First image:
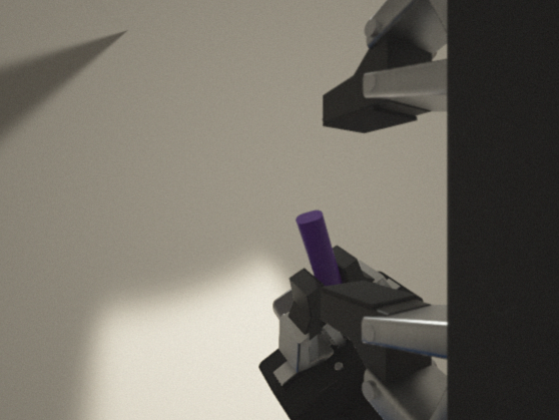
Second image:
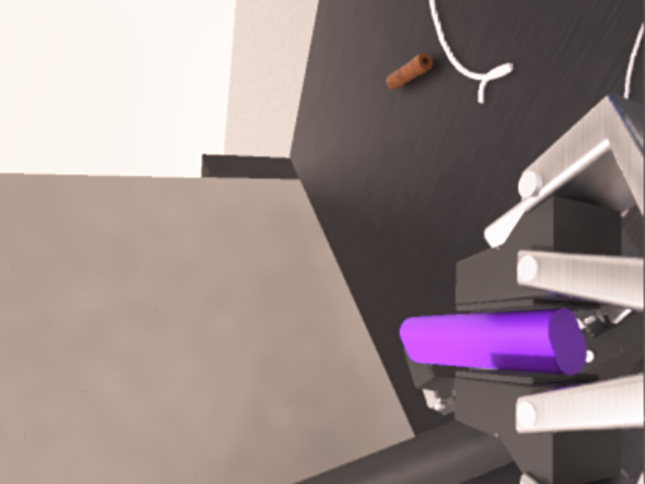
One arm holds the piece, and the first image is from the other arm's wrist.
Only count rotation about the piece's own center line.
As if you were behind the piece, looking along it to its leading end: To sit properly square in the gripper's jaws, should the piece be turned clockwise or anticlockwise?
clockwise
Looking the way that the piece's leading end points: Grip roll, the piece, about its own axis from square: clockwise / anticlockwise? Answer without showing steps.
anticlockwise
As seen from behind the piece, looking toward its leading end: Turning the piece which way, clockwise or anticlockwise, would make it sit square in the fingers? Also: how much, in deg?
clockwise, 27°
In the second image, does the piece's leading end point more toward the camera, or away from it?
away
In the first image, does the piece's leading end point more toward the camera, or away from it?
toward
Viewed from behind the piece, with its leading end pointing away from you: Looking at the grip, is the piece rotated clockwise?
no
